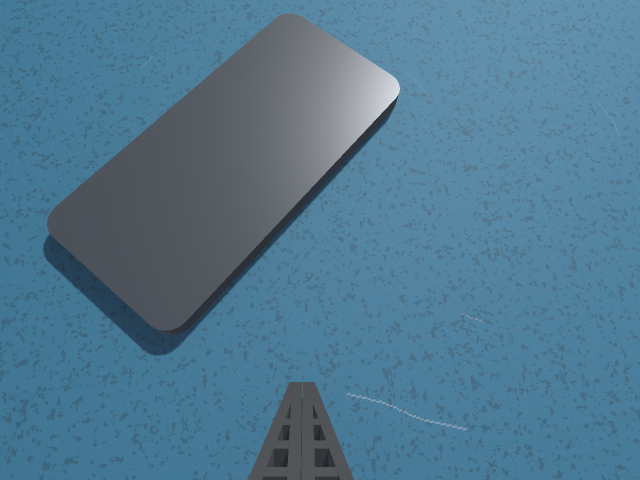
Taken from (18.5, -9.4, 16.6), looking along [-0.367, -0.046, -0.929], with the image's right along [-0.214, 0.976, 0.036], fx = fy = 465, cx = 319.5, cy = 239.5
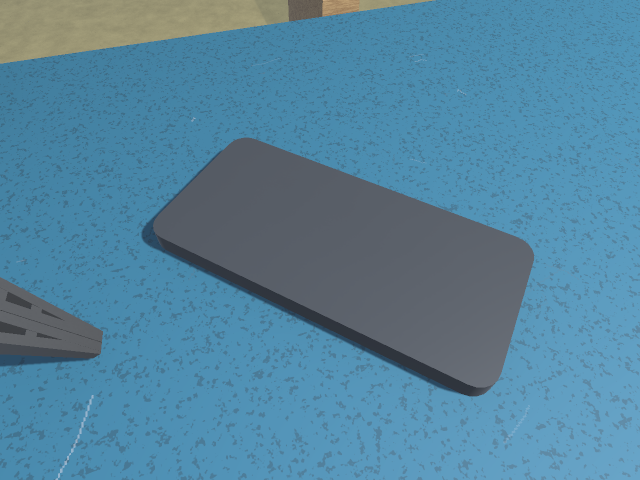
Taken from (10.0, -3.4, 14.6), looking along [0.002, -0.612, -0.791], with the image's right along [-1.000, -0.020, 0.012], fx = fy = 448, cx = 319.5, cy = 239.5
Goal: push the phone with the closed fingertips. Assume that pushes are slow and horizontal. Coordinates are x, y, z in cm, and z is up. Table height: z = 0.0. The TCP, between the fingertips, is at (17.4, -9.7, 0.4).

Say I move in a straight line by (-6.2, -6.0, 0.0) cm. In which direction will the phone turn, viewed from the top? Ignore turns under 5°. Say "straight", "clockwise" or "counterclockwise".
clockwise

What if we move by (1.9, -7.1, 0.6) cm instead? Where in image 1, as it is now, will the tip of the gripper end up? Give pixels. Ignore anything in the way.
(66, 395)

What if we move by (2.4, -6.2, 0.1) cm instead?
(94, 422)

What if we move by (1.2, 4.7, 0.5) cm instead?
(442, 460)

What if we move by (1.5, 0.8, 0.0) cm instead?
(316, 440)

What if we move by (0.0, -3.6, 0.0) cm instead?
(197, 363)

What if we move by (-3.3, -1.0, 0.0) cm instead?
(295, 288)
